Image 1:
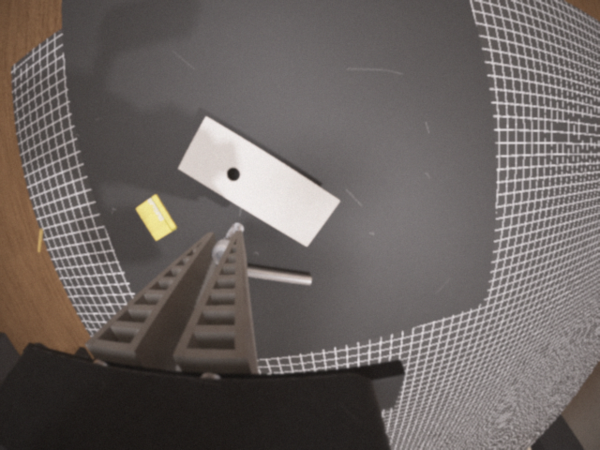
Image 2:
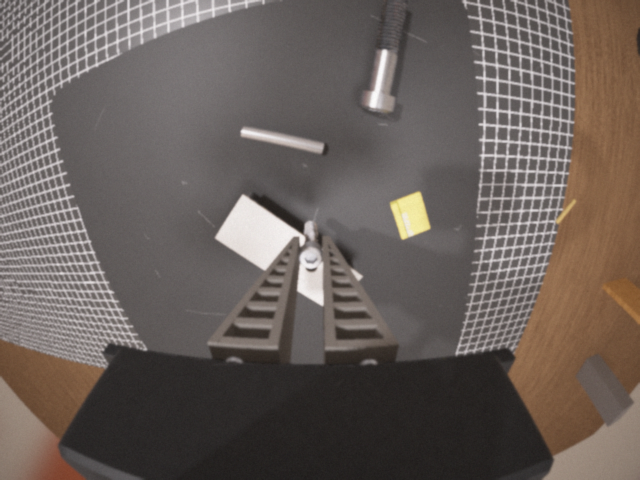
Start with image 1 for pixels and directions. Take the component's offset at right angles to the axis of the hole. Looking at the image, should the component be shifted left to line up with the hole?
Yes
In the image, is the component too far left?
No
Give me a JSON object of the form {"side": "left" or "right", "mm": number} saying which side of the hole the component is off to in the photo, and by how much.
{"side": "right", "mm": 1.9}
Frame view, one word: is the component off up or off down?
down
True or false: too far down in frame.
True
